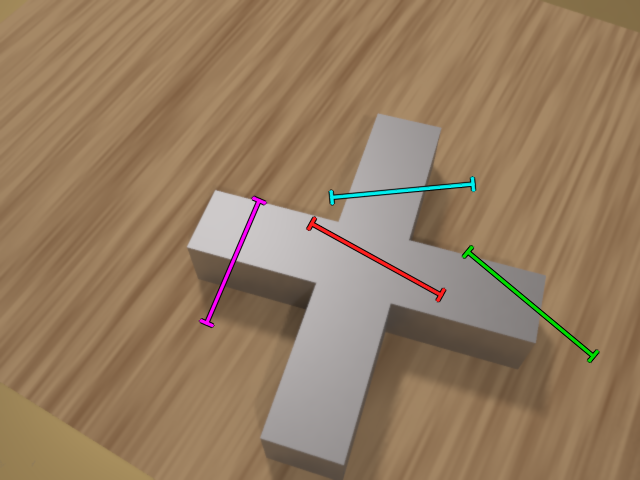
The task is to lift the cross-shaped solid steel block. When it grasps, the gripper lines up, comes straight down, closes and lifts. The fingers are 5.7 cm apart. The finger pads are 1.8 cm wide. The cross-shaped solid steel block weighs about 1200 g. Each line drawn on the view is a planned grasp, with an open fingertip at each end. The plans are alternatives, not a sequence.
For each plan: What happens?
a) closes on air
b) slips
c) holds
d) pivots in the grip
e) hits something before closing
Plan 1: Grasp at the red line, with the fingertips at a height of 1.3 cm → e
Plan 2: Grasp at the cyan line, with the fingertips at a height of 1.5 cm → d
